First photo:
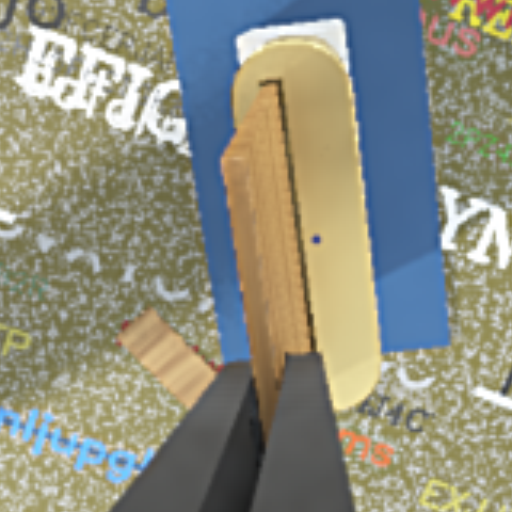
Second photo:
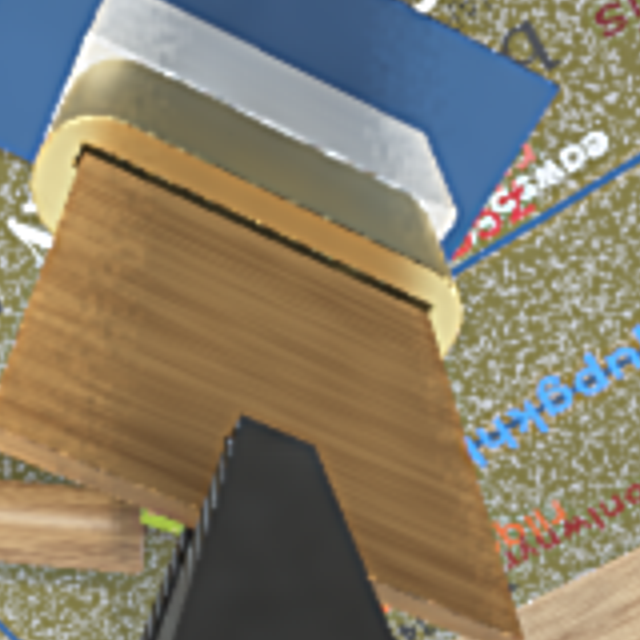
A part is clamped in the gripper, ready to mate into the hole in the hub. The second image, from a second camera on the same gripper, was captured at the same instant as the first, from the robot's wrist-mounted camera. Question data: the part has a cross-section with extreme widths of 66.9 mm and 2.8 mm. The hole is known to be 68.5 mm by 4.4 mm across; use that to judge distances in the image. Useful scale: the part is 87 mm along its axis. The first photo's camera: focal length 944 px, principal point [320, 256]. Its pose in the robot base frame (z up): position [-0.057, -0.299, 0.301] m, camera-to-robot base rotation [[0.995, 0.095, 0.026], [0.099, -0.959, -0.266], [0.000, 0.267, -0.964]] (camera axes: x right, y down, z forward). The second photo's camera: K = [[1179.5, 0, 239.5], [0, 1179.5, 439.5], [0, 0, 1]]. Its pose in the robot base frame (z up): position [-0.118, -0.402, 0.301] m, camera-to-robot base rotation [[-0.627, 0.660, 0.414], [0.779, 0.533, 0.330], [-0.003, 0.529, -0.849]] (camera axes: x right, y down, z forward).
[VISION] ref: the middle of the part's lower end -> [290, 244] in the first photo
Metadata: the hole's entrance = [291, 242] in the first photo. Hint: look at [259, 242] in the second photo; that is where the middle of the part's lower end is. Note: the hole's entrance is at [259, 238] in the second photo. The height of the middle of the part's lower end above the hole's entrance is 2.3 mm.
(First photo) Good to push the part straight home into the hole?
Yes. It's lined up and straight, so push it straight in.
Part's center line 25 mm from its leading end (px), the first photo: [287, 279]
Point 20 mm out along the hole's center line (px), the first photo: [288, 268]
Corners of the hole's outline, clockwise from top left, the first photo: [259, 81], [280, 79], [320, 389], [301, 391]
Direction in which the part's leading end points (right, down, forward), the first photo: [-0.01, -0.27, 0.96]
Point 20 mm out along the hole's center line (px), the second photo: [260, 285]
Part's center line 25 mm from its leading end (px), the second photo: [261, 305]
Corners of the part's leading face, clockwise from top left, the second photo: [85, 152], [429, 313], [420, 326], [78, 167]
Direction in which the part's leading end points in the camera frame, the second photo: [0.01, -0.53, 0.85]
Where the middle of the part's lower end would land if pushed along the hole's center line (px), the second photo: [259, 237]
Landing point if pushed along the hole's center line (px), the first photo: [290, 242]
